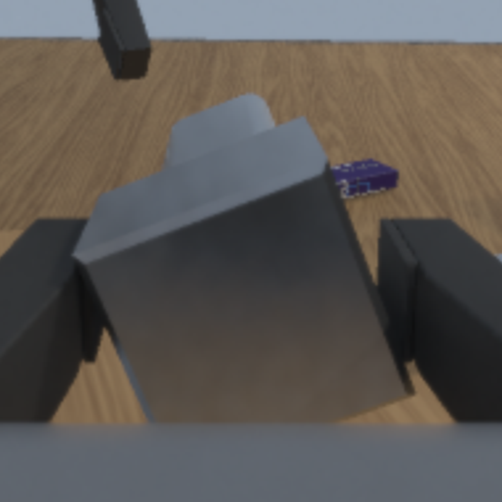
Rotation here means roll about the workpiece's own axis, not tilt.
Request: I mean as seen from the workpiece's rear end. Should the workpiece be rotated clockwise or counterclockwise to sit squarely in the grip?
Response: clockwise
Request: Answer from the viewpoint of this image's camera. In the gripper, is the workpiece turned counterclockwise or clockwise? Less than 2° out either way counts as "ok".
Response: counterclockwise
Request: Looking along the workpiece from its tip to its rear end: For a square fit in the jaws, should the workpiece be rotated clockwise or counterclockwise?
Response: counterclockwise
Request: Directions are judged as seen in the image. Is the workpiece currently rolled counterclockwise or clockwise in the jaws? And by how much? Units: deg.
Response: 22° counterclockwise
